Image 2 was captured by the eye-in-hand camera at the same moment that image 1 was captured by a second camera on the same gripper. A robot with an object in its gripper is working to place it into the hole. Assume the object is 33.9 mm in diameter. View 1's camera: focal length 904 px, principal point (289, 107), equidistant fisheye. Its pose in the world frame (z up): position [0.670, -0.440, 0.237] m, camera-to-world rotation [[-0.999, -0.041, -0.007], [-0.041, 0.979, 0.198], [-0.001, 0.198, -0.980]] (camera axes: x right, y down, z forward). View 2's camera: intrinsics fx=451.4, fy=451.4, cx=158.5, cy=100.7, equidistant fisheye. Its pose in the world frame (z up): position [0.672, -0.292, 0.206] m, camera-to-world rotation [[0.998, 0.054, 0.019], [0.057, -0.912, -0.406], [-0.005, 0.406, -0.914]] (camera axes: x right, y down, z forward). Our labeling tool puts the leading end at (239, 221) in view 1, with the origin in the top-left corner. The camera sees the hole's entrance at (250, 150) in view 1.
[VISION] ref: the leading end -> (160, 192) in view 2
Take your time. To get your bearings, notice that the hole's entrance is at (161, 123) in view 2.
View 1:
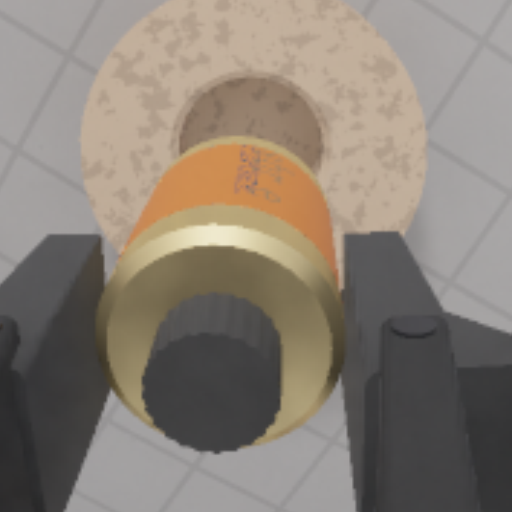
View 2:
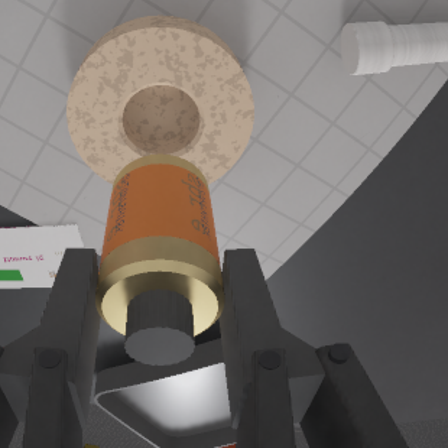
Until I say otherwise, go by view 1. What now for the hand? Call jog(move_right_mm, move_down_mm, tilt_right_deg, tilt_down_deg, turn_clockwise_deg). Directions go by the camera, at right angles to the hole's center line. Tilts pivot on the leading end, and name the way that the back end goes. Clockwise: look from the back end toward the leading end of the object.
jog(-0.2, 0.0, 0, 0, 0)
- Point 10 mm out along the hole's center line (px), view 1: (248, 161)
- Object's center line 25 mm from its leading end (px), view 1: (231, 271)
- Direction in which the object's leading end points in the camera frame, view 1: [0.00, -0.20, 0.98]
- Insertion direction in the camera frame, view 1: [0.00, -0.20, 0.98]
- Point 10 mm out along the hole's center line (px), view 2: (161, 133)
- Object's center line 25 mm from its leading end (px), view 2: (160, 239)
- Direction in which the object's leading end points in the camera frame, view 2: [0.01, -0.41, 0.91]
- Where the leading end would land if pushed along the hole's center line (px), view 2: (160, 123)
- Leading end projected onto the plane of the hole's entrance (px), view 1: (251, 150)
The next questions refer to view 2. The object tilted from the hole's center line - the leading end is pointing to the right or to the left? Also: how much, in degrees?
0.0°
